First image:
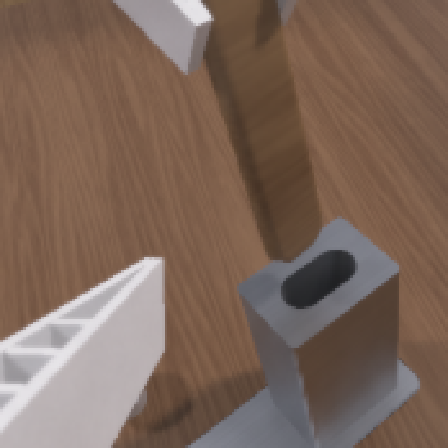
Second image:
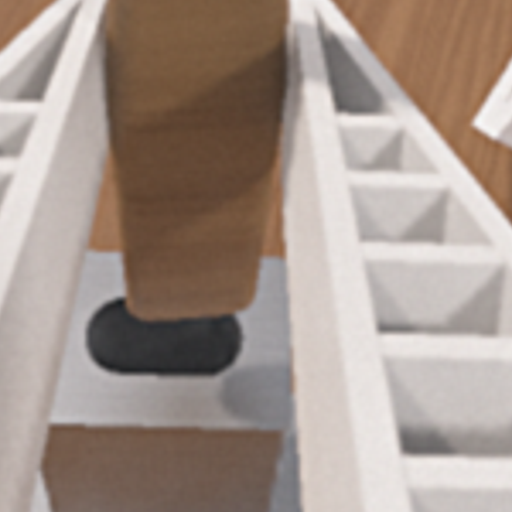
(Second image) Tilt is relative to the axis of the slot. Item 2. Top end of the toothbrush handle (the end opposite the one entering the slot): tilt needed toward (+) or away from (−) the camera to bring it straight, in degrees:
-6°
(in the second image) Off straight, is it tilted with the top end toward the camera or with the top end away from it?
Top toward
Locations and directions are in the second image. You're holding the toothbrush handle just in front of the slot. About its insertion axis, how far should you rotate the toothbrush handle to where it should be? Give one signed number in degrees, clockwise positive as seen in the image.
+7°
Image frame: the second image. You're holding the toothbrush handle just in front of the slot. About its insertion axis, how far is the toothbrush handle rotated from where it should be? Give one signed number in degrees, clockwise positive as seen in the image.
-7°
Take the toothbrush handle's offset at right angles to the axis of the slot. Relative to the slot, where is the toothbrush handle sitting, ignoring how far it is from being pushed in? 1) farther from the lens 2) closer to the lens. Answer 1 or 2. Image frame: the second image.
2
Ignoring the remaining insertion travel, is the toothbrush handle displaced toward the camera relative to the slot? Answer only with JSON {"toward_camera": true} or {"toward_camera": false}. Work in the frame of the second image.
{"toward_camera": true}
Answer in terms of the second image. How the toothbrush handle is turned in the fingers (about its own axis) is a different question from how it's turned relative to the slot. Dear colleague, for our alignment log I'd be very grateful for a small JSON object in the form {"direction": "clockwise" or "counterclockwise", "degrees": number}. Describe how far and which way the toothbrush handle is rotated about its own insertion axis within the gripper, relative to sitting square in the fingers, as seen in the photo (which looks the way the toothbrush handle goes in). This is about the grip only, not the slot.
{"direction": "counterclockwise", "degrees": 7}
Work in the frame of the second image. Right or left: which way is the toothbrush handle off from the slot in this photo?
It's off to the right.
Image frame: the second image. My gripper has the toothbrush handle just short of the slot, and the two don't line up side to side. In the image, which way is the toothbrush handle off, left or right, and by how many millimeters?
Right, 3.6 mm
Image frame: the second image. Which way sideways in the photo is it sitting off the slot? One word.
right
